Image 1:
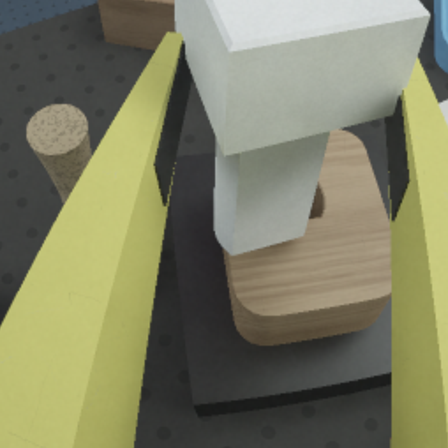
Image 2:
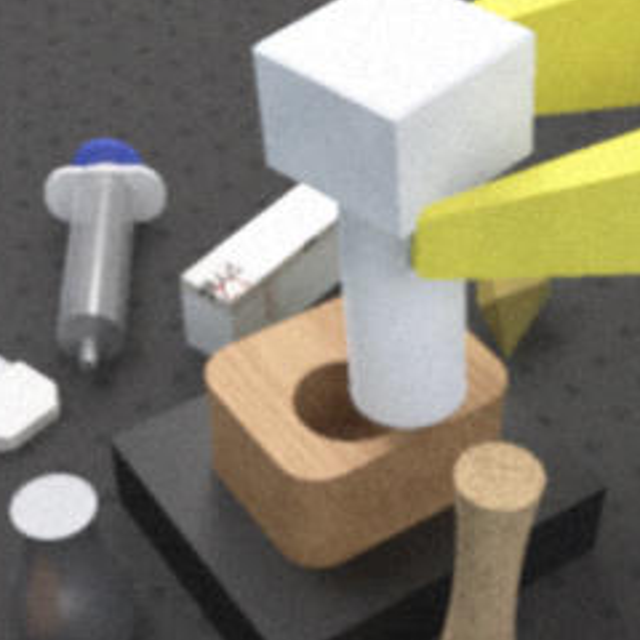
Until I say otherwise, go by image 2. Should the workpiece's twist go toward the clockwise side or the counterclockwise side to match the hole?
clockwise
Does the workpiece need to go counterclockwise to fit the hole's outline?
No
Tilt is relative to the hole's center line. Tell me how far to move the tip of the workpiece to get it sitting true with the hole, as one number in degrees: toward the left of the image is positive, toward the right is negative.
4.1°
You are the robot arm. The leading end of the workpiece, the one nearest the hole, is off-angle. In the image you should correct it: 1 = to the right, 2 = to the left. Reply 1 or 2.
2
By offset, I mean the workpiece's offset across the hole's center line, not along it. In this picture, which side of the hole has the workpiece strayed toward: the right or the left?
It has strayed toward the right.
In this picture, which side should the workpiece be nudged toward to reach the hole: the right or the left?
It should be nudged toward the left.
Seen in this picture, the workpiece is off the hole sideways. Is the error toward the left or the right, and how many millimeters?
Toward the right, 15.1 mm
